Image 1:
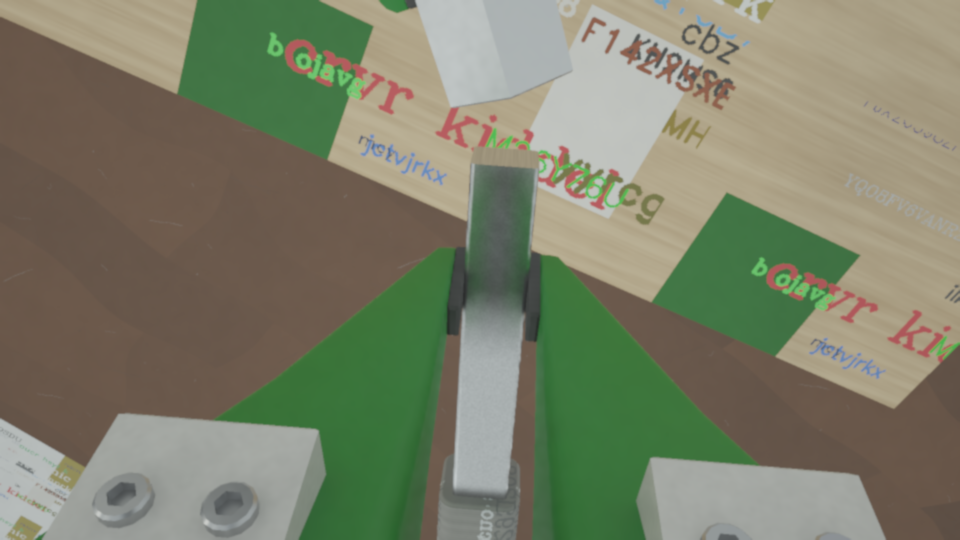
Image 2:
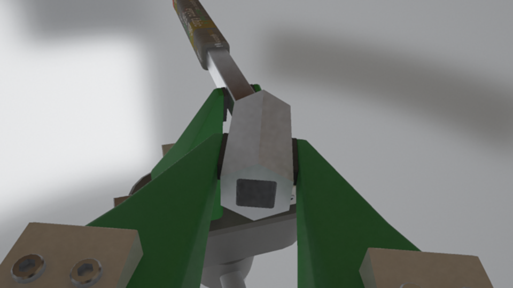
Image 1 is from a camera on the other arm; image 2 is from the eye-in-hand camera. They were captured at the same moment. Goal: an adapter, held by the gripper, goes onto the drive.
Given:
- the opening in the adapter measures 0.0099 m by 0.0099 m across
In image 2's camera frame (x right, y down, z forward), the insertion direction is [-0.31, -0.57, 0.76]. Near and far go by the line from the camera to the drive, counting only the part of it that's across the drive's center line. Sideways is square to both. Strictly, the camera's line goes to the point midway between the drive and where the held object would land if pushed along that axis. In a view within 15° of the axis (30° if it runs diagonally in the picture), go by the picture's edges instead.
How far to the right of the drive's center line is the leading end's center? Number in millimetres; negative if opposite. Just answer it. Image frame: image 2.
3.4
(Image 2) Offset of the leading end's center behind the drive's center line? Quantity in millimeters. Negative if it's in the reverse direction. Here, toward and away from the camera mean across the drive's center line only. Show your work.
Image 2: leading end at (261, 116), drive at (252, 120)
Image 1: leading end at (511, 83), drive at (505, 156)
Let g be the gap along the axis, d the offset away from image 2's camera, and s the offset to the right in image 2
s ≈ 3.4 mm
In image 2 it looks 0.4 mm out along the axis: 0.6 g + 0.8 d - 0.02 s = 0.4
In image 1 it looks 10.7 mm out along the axis: 0.96 g - 0.23 d + 0.12 s = 10.7
Solving: g = 9.2 mm, d = -6.3 mm
Answer: -6.3
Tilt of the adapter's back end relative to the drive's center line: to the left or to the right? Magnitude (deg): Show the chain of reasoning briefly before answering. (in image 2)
Leading end at (261, 116)
30 mm back along its center line: (256, 180)
If it were straight, that would be at (297, 174)
The difference has a component of 38.1 px to the left
At about 3.82 px/mm, that's 38.1 / 3.82 = 10.0 mm
Its back end leans asin(10.0 / 30) = 19° that way, so its leading end points to the right
Answer: Left, 19 degrees
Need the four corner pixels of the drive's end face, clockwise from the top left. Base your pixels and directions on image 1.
(474, 146), (538, 150), (539, 168), (470, 163)
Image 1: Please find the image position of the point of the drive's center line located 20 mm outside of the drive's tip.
(517, 6)
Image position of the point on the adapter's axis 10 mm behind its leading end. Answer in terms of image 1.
(491, 13)
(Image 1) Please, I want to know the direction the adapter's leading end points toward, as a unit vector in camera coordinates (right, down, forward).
[0.30, 0.85, 0.42]
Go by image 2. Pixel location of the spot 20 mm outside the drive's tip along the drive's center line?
(271, 153)
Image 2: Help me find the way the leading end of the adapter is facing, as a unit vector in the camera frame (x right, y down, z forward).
[0.05, -0.62, 0.78]
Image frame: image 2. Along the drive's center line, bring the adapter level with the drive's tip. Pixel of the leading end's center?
(253, 102)
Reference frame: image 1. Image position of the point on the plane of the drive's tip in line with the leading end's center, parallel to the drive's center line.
(507, 144)
